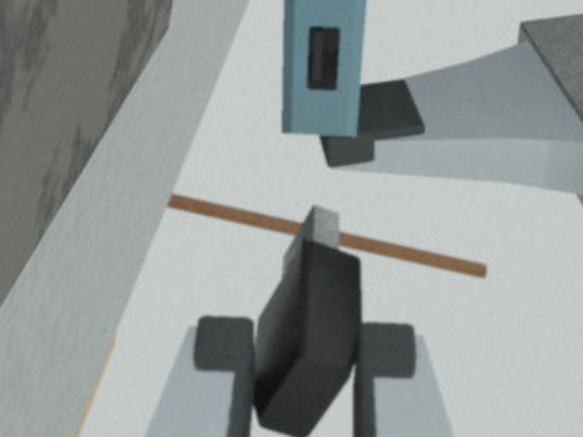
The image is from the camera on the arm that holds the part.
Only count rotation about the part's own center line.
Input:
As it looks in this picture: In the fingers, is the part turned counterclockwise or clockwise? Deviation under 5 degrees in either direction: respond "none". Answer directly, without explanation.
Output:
Clockwise
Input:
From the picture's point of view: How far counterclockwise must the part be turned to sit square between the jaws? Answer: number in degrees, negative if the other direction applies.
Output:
22.2
